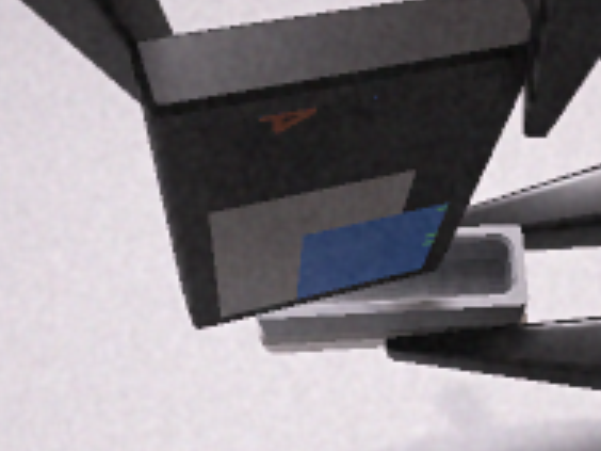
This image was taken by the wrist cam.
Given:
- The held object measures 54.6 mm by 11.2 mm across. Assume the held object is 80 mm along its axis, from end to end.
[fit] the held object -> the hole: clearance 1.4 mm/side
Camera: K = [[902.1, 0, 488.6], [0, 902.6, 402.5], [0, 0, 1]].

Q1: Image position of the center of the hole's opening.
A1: x=390, y=270
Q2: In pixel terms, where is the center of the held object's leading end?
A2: x=315, y=277
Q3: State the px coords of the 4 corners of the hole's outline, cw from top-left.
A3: x=266, y=248, x=508, y=237, x=514, y=292, x=267, y=305
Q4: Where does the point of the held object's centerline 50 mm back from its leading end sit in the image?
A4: x=332, y=158
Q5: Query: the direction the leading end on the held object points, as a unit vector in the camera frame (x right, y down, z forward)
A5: [-0.24, 0.26, 0.94]
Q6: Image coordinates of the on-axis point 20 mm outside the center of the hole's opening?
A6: x=388, y=234
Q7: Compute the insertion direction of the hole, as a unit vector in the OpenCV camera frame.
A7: [-0.08, 0.24, 0.97]
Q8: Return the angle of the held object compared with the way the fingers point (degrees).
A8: 12°
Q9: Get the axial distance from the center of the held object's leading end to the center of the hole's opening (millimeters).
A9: 15 mm
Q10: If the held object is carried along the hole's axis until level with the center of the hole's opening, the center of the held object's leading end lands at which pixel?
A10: x=322, y=301
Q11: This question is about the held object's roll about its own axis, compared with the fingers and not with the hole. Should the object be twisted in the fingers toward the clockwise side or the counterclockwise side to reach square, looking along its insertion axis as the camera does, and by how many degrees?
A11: the clockwise side, 21 degrees
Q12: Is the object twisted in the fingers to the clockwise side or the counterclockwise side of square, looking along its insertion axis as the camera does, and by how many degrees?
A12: the counterclockwise side, 21 degrees
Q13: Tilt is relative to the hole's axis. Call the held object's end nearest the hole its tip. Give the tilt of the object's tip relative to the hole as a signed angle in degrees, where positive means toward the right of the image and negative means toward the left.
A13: -9°
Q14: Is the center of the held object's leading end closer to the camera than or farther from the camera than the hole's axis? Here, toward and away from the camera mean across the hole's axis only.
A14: Closer
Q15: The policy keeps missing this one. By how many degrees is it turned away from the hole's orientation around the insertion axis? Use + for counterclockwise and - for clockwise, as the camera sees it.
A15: 15°
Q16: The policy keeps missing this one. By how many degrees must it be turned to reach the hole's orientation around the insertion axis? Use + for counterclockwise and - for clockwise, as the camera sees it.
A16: -15°
